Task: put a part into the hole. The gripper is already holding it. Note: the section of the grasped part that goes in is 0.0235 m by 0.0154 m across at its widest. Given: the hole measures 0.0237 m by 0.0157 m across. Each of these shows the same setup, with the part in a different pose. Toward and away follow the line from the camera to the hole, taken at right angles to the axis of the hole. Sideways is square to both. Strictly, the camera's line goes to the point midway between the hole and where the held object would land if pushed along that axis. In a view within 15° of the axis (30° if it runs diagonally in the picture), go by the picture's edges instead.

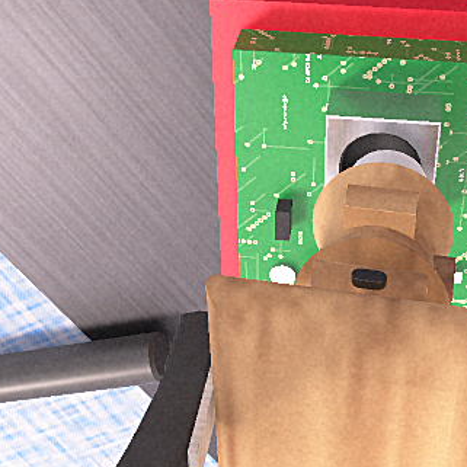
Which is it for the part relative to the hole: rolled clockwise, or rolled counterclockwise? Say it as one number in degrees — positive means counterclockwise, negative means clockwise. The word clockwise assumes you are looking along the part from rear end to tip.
0

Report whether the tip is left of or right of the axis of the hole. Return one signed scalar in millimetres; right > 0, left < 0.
+2

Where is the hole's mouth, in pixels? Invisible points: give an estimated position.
(378, 184)

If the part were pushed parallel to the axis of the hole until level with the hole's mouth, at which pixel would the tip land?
(387, 183)

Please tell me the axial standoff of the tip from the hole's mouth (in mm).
4 mm

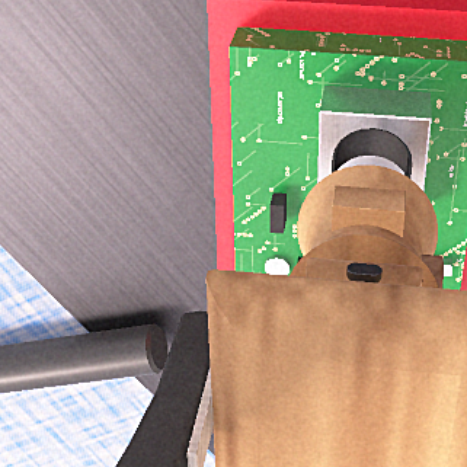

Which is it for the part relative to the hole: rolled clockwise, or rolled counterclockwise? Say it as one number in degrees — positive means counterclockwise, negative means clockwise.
0

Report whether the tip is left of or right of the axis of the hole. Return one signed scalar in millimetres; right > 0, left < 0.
0

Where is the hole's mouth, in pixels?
(370, 178)

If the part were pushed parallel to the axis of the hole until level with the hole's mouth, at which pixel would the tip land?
(370, 178)

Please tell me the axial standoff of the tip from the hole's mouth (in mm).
8 mm

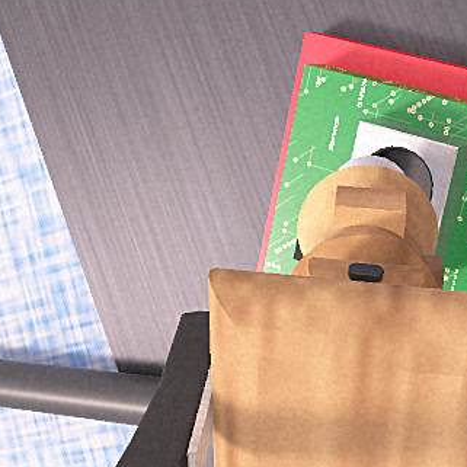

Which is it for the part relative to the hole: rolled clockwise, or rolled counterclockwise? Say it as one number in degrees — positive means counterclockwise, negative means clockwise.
+4

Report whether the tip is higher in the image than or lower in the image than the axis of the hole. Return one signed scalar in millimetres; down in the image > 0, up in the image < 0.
-2

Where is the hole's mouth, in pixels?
(391, 202)

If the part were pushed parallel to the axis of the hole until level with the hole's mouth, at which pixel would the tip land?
(387, 194)

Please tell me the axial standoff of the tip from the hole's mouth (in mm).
10 mm

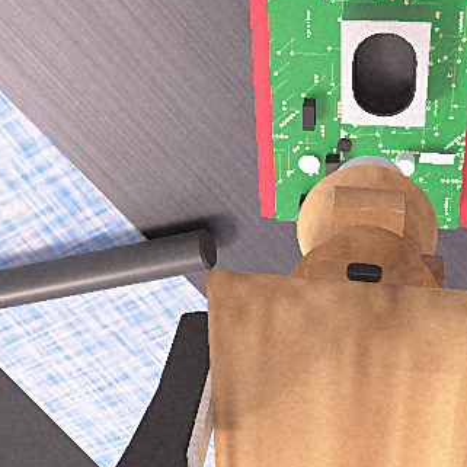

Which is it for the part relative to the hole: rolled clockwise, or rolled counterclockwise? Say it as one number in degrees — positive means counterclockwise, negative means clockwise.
-2

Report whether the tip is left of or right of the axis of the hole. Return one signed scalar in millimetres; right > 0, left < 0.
-2

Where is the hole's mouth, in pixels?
(384, 75)

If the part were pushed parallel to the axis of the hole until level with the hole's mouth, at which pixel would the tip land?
(378, 72)

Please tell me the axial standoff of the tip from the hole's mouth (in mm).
59 mm
